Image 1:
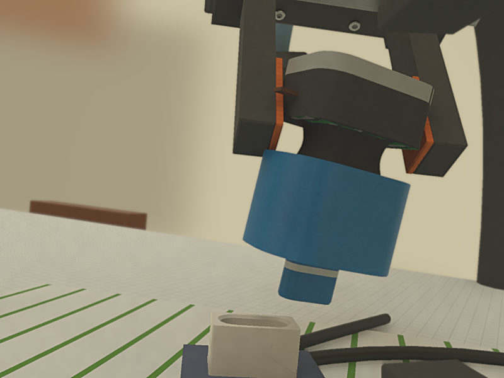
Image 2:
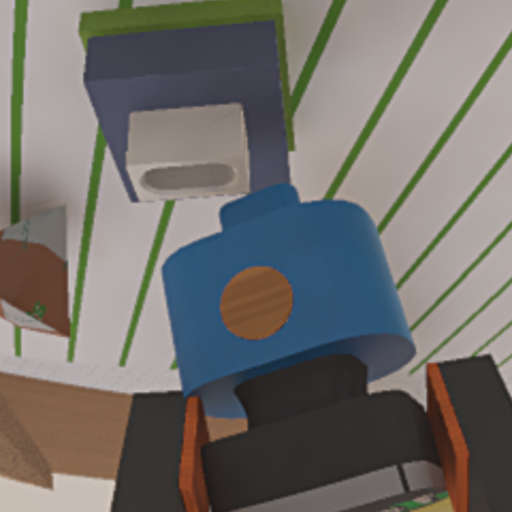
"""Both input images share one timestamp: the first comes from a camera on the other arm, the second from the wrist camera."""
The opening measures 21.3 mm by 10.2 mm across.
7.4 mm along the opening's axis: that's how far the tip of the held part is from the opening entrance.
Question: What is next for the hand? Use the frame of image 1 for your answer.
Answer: Tilt the held part's rear end 9° to the left, pivoting on its tip. Turn it 17° clockwise, as seen from its rear end. Move the held part 14.8 mm to the left and 3.7 mm nearer to the camera. Then push it straight in.
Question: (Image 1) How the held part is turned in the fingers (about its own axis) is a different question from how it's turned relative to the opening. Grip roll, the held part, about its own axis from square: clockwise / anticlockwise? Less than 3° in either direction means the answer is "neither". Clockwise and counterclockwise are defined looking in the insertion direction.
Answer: Anticlockwise
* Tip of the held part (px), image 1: (304, 299)
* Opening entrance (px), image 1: (254, 320)
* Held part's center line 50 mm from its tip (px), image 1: (342, 145)
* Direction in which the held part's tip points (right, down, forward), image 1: [-0.24, 0.97, 0.03]
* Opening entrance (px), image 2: (189, 179)
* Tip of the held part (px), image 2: (257, 200)
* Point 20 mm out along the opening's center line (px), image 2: (190, 257)
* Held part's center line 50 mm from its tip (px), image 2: (311, 414)
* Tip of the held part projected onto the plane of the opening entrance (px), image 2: (255, 172)
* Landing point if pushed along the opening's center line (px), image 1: (302, 322)
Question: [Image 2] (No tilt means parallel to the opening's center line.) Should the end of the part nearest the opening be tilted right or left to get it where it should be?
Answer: right
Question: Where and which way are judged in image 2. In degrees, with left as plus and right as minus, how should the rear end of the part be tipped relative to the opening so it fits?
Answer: +9°
